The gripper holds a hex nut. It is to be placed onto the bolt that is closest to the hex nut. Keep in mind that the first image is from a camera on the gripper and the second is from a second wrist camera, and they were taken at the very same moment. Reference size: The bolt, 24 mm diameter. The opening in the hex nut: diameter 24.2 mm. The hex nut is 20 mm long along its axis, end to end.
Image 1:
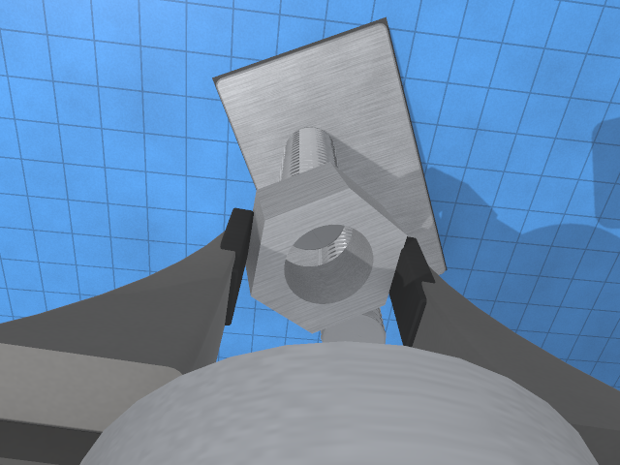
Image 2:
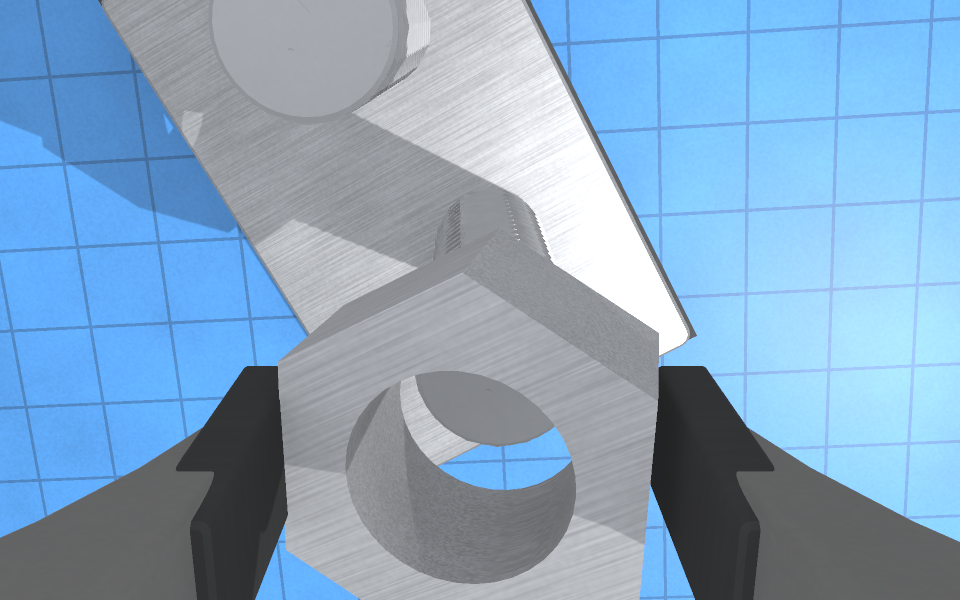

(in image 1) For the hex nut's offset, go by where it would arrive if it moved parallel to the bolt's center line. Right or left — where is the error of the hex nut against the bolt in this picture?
Right
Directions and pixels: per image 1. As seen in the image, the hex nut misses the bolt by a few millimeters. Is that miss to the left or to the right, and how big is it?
To the right, 1.1 mm
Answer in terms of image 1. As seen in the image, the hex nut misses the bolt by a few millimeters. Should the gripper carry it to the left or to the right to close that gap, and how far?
To the left, 1.1 mm
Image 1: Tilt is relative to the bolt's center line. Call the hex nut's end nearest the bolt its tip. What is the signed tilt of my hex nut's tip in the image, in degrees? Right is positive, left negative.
-11°
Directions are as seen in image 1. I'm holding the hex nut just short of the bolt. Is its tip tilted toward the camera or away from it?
Toward the camera.
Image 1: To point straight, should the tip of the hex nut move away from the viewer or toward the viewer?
away
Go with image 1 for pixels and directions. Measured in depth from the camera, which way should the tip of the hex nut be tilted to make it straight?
Away from the camera
